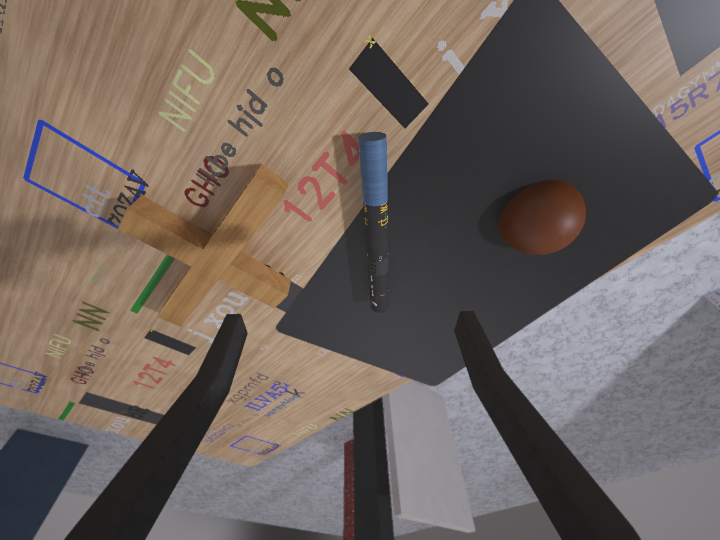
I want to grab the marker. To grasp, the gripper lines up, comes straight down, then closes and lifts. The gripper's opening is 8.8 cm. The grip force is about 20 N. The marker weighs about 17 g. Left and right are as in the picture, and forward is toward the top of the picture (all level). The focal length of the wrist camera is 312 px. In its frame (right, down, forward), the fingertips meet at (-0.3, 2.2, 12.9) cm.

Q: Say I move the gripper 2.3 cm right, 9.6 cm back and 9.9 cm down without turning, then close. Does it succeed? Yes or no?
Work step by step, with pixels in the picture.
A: Open fingertips: (328, 306) and (430, 305)
Their height above the table: 0.8 cm
Way in: clear.
The fingers overlap it by 0.8 cm from their tips.
Width at the pads: 1.5 cm
Once gripped, the pads press on it about 5° from head-on.
Weight: about 17 g
Center of mass: (376, 237), 6.8 cm horizontally from the middle of where it's gripped
The pads can hold that.
Answer: Yes

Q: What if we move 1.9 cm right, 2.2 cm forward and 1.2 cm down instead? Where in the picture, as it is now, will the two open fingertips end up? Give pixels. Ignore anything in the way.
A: (287, 262) and (506, 260)

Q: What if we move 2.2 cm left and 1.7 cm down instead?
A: (206, 295) and (399, 293)

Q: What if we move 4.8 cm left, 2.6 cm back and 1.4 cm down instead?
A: (166, 338) and (343, 336)

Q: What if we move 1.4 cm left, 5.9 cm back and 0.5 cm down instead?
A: (246, 389) and (407, 386)
